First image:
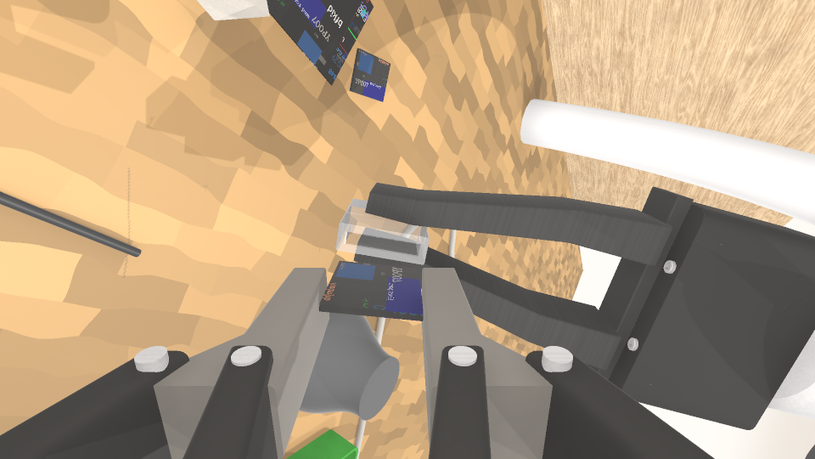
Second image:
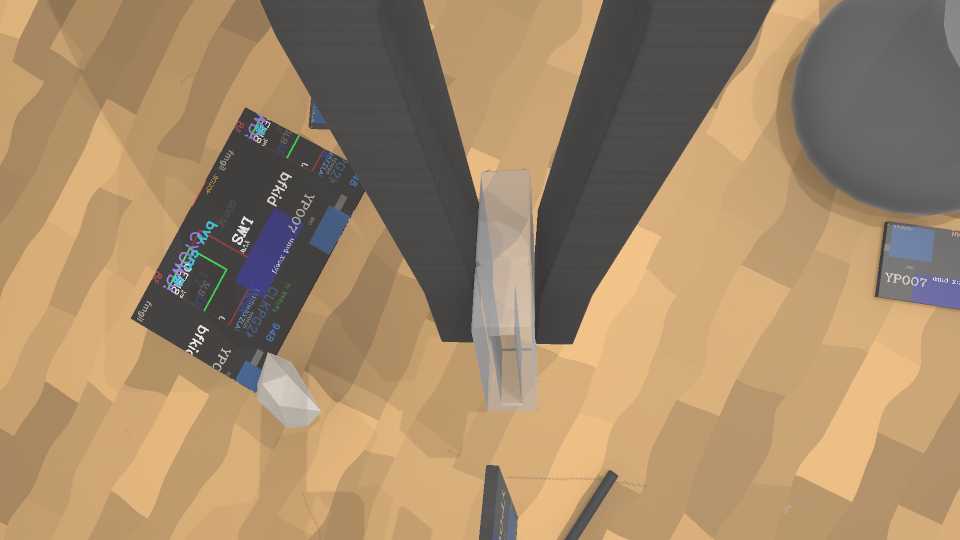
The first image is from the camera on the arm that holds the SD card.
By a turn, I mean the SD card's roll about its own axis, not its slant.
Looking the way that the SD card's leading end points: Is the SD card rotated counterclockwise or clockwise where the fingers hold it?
clockwise

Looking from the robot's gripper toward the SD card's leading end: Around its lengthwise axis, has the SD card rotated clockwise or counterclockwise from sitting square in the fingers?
clockwise
